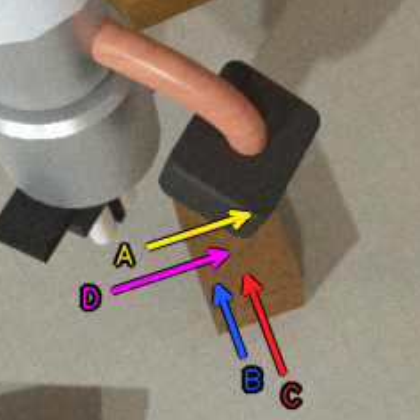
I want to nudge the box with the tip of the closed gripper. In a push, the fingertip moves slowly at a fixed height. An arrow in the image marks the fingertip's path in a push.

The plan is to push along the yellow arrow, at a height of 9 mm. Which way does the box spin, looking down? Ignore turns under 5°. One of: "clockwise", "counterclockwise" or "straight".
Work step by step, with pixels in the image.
The push goes from (148, 247) to (247, 215).
In the image, it goes mostly right.
The center of mass is at (239, 253).
The push's line passes above the center of mass.
Pushing right, above the center of mass, turns it clockwise.
Answer: clockwise
